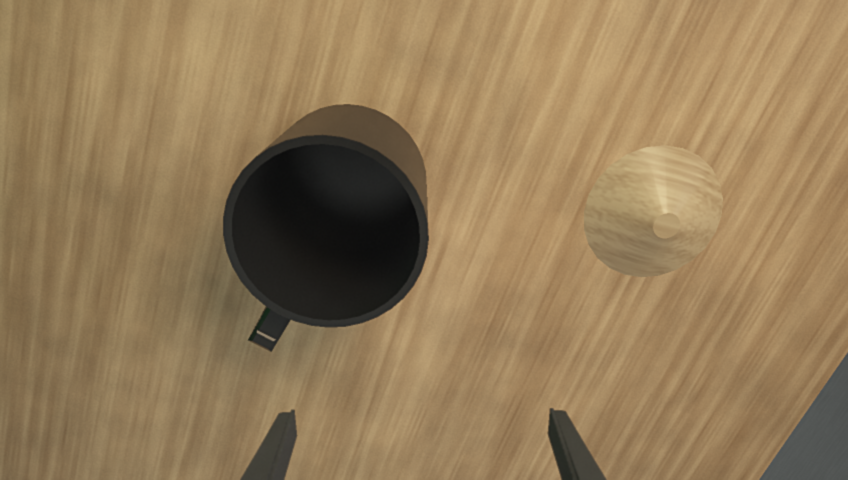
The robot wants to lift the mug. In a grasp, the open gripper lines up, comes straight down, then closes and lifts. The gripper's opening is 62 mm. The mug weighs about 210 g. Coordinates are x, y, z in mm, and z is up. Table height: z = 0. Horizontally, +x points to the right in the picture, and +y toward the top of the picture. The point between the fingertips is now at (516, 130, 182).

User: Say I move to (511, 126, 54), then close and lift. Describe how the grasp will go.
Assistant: It's held firmly, and lifts cleanly.

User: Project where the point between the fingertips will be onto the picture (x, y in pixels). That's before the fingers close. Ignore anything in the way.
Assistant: (411, 246)

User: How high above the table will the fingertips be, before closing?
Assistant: 54 mm

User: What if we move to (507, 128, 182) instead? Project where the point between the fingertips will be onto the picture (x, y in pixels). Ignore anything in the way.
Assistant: (388, 428)

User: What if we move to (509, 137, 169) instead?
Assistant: (396, 368)

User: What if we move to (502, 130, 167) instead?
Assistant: (372, 387)

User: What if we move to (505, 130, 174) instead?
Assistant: (381, 402)

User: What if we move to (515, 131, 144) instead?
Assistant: (420, 338)

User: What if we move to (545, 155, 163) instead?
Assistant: (536, 296)

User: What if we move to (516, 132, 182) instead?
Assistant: (422, 415)
